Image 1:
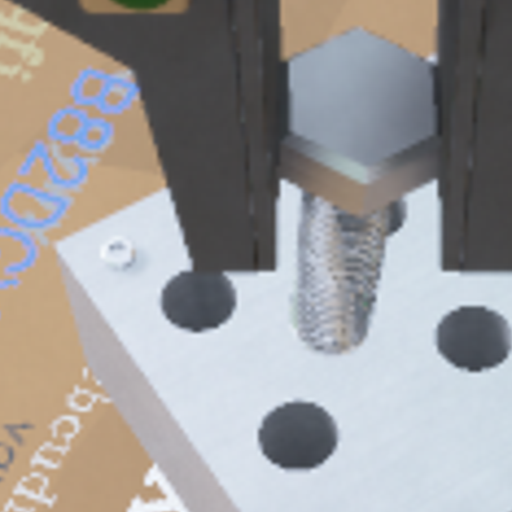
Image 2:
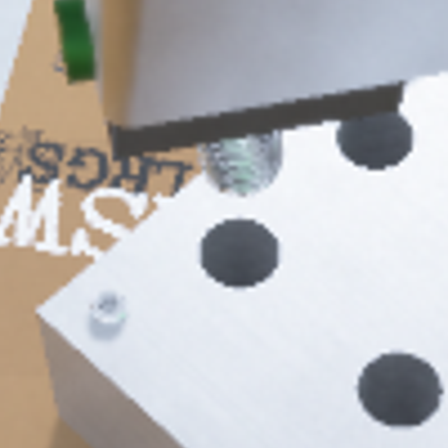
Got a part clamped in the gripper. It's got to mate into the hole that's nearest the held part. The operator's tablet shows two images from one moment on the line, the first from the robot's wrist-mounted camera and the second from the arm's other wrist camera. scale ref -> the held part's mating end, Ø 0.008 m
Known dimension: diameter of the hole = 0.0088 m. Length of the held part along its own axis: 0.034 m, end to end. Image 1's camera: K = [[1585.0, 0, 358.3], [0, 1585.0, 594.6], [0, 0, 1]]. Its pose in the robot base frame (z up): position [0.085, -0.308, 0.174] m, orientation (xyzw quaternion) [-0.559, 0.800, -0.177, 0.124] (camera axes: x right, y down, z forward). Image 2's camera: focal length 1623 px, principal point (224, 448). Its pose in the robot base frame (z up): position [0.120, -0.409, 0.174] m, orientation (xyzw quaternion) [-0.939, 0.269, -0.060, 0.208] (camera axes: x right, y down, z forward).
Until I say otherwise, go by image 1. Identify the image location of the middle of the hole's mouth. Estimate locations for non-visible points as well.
(298, 435)
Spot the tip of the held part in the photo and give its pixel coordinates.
(330, 321)
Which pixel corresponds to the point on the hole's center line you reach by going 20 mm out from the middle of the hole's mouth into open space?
(291, 330)
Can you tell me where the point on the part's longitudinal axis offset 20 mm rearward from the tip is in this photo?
(347, 203)
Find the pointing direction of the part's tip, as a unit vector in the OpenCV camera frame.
[-0.09, 0.33, 0.94]
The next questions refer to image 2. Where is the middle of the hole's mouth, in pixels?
(239, 252)
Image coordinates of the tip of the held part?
(242, 160)
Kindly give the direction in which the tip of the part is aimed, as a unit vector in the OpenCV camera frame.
[0.07, 0.32, 0.94]
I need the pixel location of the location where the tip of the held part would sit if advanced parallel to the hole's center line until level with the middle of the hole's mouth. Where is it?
(239, 284)
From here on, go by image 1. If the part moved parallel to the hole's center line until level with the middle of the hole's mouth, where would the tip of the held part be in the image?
(333, 442)
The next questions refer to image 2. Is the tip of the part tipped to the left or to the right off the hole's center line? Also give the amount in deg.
4.2 degrees right
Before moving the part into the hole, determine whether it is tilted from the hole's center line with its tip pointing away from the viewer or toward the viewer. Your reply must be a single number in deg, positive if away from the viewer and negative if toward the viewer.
6.1
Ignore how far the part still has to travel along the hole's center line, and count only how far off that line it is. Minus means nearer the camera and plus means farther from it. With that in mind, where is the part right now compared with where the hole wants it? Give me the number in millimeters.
-3.9 mm
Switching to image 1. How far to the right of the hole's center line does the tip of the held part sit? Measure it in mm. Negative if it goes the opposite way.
3.8
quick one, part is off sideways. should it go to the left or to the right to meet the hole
to the left
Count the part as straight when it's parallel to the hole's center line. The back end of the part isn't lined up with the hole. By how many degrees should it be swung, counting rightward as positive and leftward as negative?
-4.7°
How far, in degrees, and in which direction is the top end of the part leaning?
4.7° to the right
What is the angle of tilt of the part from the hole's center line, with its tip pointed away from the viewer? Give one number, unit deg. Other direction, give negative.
5.7
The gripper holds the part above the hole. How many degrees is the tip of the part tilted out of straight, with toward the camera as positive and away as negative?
-5.7°
